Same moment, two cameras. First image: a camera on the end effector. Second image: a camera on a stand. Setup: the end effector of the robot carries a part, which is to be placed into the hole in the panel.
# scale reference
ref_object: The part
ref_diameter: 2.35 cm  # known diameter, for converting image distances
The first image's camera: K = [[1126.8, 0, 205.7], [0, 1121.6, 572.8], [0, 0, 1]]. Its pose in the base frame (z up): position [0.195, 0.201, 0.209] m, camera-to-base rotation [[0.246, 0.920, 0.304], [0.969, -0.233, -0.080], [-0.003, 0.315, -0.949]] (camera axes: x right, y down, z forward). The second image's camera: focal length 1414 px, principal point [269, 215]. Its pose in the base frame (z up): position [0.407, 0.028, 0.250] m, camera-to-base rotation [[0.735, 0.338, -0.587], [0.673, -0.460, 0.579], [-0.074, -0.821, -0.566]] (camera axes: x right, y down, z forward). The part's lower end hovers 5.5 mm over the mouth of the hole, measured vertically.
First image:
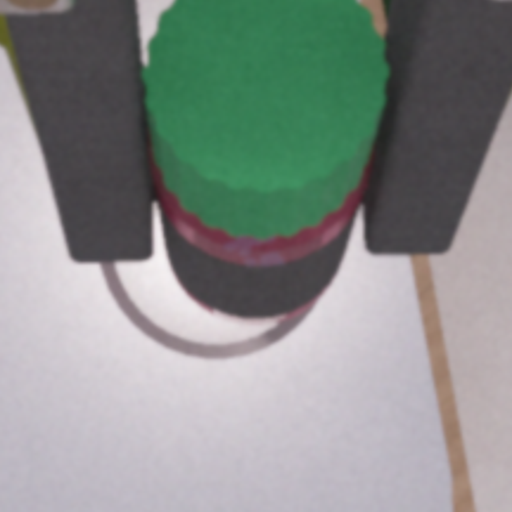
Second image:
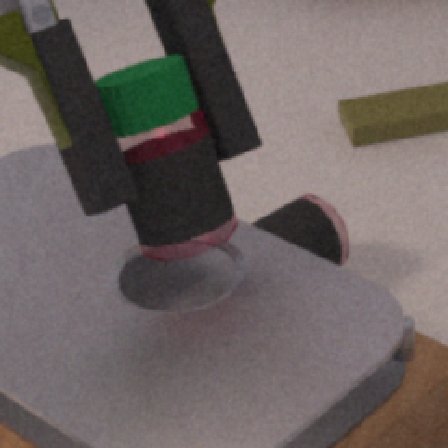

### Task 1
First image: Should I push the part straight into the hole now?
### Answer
Not yet. Swing the part's back end 21.7° toward the bottom of the picture, pivoting on its leading end. Move the part 4.9 mm to the left. Then push it straight in.
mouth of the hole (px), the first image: [216, 238]
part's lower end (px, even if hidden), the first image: [254, 240]
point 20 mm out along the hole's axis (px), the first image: [217, 243]
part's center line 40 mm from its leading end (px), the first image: [264, 89]
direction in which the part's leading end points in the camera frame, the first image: [0.02, 0.06, 1.00]
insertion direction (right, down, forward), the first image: [0.00, -0.31, 0.95]
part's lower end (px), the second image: [192, 244]
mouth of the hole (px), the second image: [177, 271]
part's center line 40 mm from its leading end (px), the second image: [139, 83]
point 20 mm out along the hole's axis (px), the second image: [167, 201]
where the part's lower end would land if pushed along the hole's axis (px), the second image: [195, 263]
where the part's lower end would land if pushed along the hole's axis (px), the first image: [253, 239]
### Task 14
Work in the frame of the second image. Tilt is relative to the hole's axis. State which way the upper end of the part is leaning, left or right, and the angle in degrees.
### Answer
Left, 10.2 degrees
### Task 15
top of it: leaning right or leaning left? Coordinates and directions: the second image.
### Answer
left
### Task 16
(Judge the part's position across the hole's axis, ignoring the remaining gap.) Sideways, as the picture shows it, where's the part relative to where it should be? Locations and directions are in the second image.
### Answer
Too far right
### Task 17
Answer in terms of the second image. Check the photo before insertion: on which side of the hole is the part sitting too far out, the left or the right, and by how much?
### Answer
The right, 4.4 mm
